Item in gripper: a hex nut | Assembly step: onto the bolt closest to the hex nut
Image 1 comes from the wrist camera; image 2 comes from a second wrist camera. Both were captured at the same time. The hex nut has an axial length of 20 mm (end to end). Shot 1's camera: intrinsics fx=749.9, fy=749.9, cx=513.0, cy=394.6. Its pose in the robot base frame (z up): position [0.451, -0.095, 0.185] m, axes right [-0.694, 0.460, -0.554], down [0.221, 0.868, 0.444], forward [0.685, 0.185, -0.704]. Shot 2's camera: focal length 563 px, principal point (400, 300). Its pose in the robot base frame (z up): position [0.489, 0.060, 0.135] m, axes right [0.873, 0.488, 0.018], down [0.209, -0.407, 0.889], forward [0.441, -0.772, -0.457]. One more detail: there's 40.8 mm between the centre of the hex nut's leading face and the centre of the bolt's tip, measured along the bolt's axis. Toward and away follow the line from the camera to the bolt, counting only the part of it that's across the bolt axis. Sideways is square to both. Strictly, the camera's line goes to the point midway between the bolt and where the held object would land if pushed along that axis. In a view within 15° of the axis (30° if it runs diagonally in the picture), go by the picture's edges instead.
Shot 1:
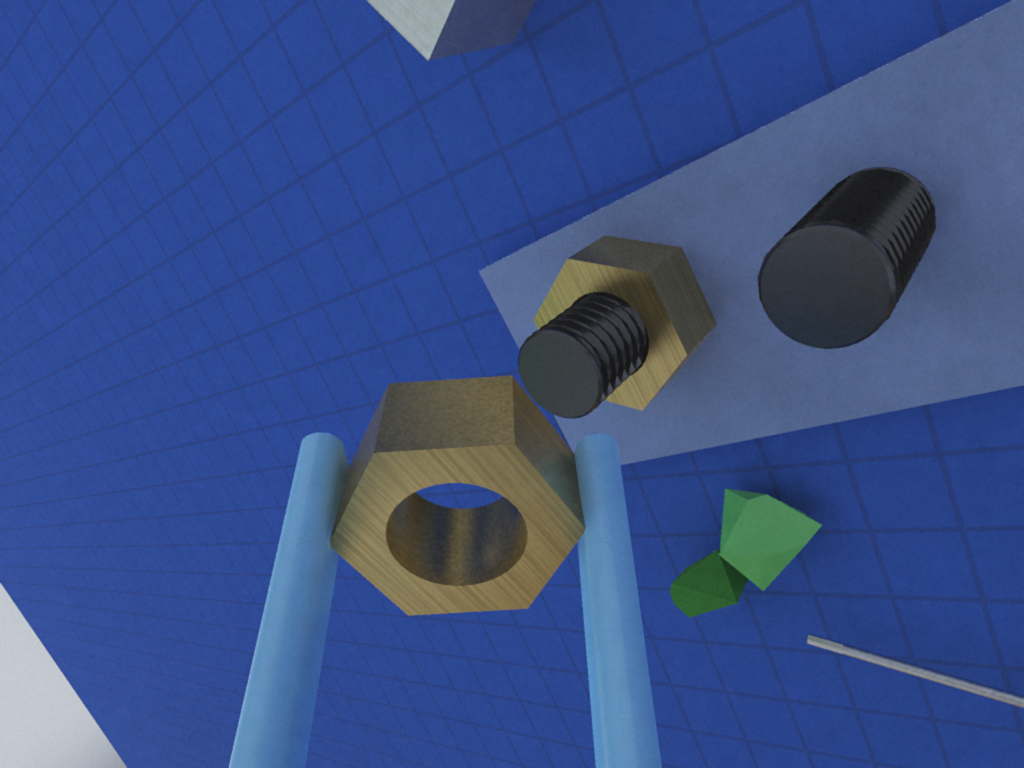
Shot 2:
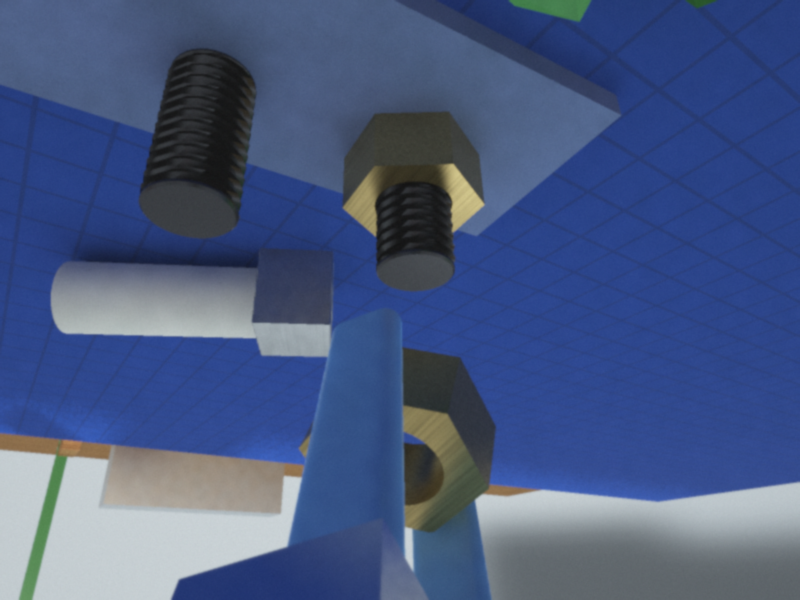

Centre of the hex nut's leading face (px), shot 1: (461, 461)
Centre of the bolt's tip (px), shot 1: (557, 376)
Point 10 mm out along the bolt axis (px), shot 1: (534, 395)
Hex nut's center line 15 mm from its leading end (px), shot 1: (458, 515)
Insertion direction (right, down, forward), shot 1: [0.55, -0.44, 0.70]
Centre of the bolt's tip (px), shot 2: (415, 273)
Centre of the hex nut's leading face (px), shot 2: (409, 408)
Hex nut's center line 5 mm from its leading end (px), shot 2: (405, 422)
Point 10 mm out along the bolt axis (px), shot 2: (417, 304)
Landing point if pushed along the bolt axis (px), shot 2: (405, 271)
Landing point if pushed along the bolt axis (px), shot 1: (567, 372)

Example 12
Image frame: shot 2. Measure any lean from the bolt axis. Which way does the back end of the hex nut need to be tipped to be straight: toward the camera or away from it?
The back end needs to be tipped away from the camera.

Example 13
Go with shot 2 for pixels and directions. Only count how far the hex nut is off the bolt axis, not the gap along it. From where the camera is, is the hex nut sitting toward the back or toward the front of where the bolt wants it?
front

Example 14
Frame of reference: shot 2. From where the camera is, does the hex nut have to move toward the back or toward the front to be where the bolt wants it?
back

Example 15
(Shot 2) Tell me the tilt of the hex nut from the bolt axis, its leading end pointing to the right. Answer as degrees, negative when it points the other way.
13

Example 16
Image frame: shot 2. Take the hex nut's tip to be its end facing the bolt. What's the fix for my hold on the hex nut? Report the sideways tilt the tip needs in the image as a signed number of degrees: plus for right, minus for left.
-13°

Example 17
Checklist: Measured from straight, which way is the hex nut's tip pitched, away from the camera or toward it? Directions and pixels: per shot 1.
The tip is pitched 23° away from the camera.

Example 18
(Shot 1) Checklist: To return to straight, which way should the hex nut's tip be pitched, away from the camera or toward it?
The tip should be pitched 23° toward the camera.
